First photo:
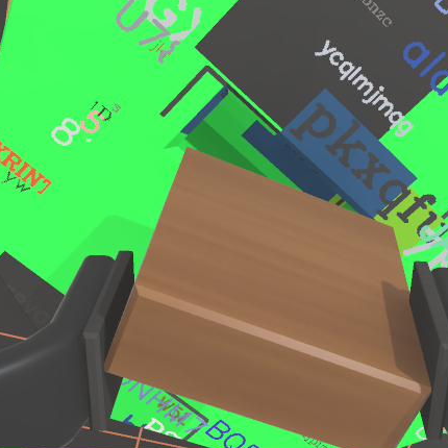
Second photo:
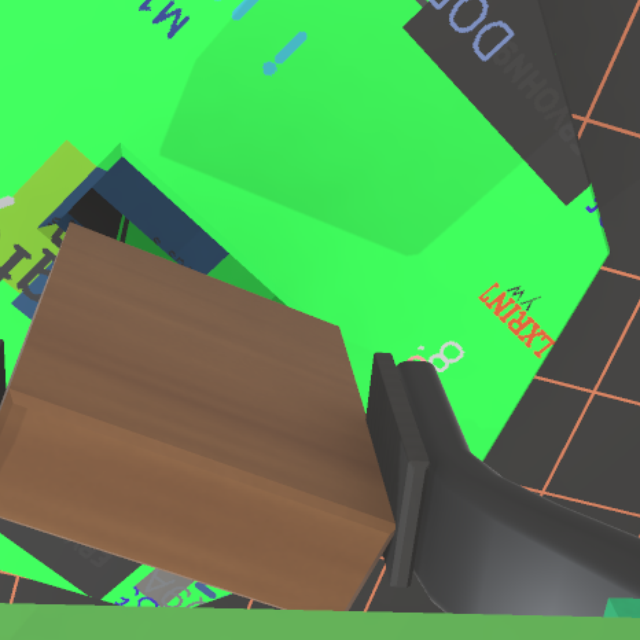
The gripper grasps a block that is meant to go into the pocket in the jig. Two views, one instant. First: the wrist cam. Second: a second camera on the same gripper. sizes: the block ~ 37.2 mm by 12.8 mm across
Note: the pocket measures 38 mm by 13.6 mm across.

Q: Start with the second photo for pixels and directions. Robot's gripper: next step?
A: Twist the block 21° clockwise, as seen from its tail end. Then push it straight in.
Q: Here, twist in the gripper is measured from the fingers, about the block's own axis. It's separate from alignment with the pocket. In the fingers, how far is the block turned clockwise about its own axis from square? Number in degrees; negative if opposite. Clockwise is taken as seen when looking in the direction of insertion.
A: 21
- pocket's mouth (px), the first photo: [279, 193]
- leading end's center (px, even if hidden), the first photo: [278, 217]
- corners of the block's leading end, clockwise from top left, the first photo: [190, 150], [386, 227], [358, 279], [167, 207]
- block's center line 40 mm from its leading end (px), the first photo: [270, 363]
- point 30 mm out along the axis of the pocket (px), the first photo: [277, 273]
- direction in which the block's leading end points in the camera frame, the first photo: [-0.02, -0.43, 0.90]
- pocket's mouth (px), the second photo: [189, 284]
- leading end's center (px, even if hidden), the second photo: [189, 315]
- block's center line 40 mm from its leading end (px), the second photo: [184, 496]
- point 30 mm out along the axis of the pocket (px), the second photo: [184, 395]
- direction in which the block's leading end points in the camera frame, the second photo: [-0.04, -0.39, 0.92]
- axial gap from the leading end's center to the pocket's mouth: 10.2 mm
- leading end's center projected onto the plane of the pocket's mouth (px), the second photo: [190, 283]
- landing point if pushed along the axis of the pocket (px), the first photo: [279, 194]
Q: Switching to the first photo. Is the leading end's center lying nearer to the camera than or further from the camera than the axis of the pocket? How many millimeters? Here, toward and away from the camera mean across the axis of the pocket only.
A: further, 0.2 mm
